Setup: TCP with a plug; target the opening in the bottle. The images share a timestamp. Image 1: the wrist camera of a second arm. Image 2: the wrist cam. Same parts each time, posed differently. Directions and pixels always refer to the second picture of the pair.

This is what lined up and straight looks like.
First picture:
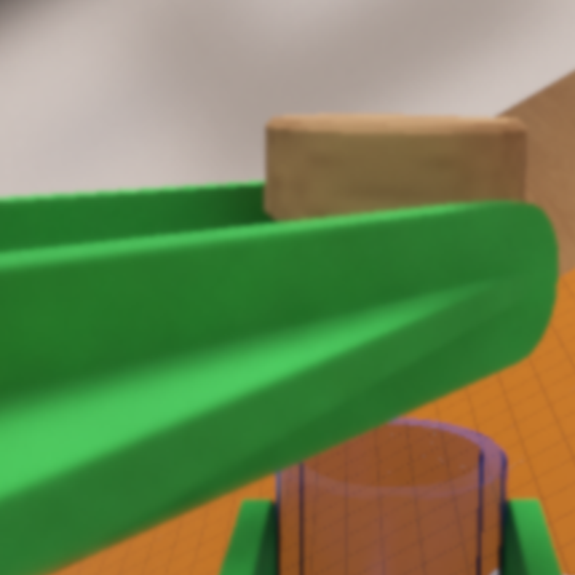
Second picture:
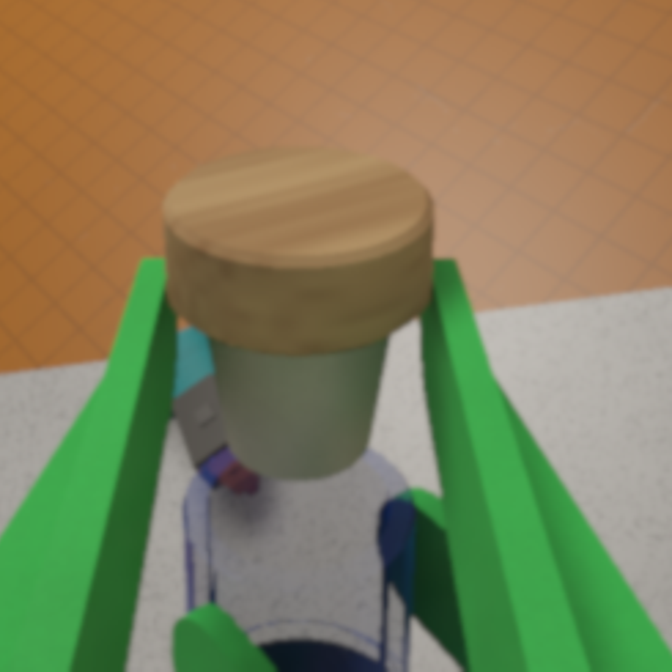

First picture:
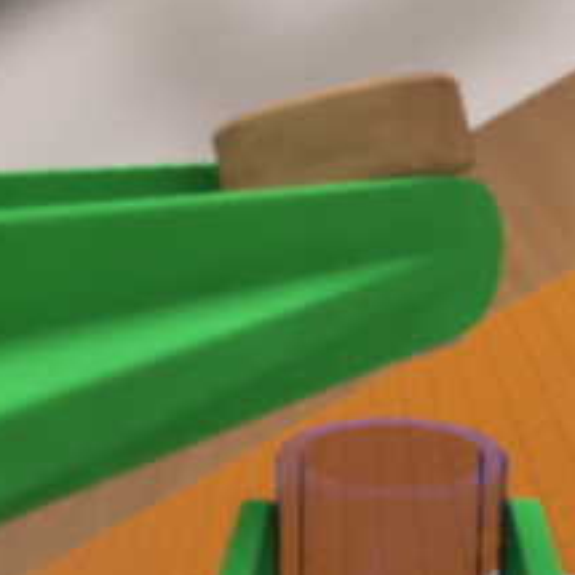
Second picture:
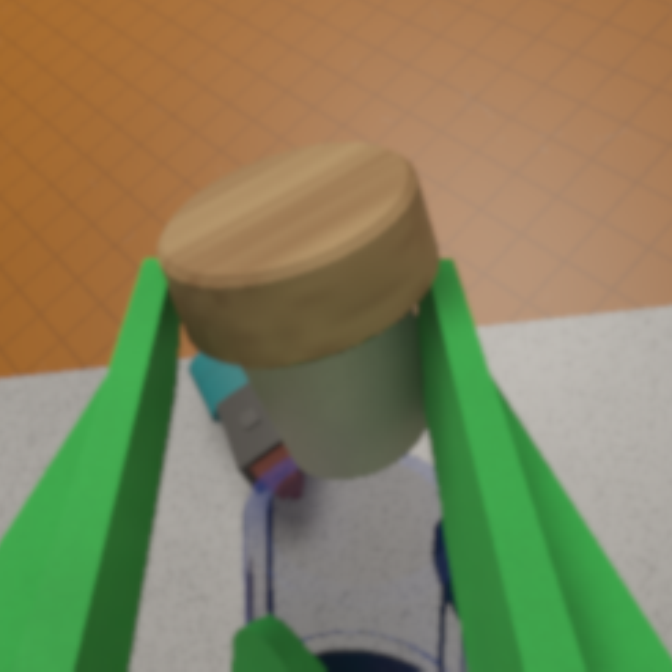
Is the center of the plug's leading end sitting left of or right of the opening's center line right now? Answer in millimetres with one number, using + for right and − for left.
0.0
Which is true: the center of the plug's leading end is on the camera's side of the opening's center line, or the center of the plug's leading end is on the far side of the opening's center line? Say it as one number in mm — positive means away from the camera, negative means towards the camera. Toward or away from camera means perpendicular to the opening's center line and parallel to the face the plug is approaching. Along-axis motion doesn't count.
0.1
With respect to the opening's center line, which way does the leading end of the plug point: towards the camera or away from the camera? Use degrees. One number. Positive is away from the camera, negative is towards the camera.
2

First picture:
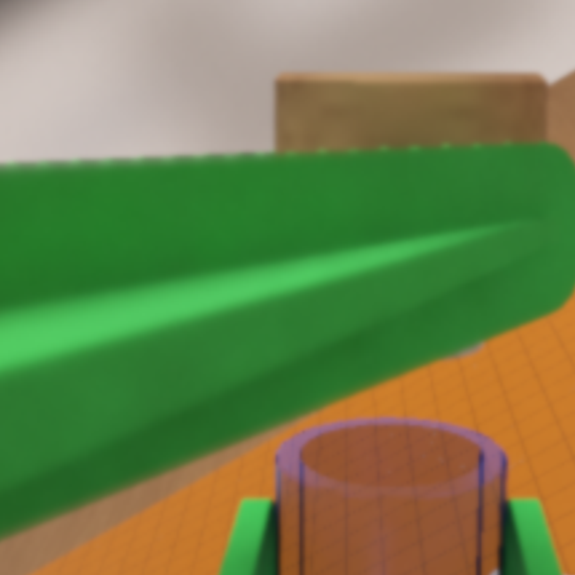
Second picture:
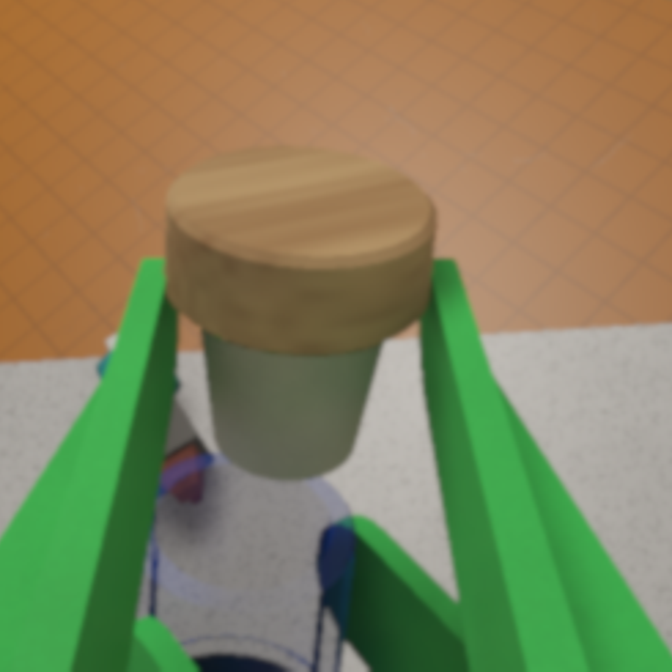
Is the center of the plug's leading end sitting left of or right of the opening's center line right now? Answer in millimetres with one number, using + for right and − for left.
4.7
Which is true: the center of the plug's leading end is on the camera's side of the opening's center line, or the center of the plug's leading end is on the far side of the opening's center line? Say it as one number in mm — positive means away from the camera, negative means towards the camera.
-2.6
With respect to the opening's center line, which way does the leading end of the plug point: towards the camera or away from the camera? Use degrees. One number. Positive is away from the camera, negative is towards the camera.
0

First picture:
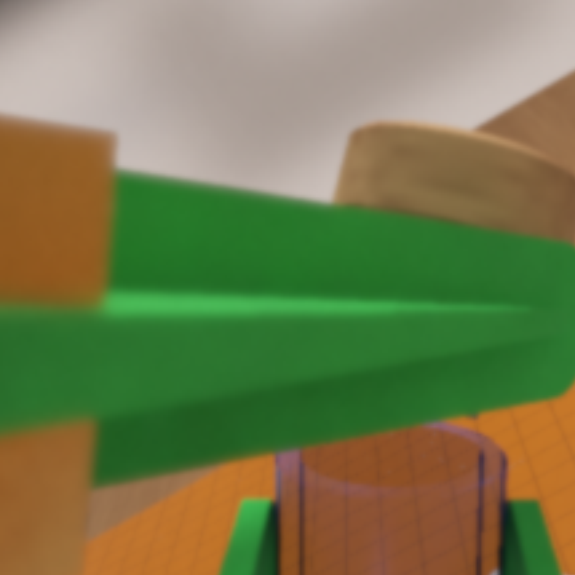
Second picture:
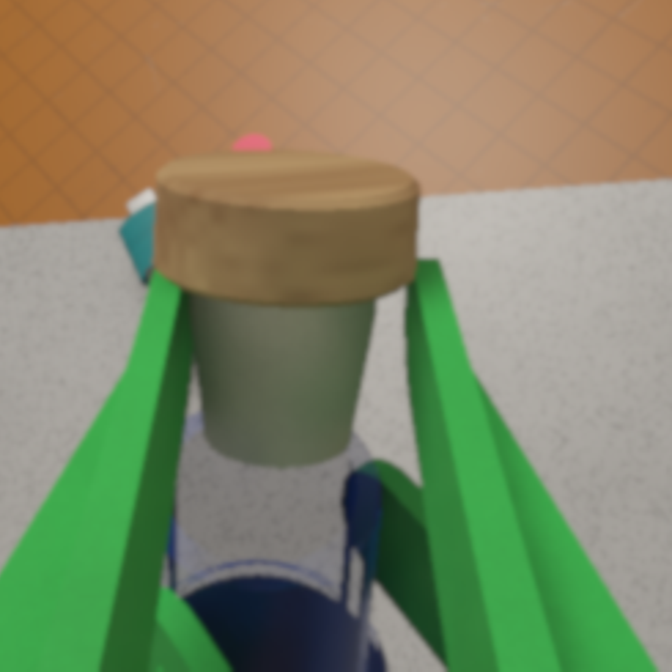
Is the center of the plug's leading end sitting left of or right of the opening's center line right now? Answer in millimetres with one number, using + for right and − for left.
1.7
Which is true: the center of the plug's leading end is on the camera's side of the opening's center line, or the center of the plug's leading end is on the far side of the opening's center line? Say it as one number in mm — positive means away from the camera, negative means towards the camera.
1.4
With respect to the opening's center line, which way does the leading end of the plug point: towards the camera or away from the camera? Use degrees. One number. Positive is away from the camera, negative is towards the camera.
-22
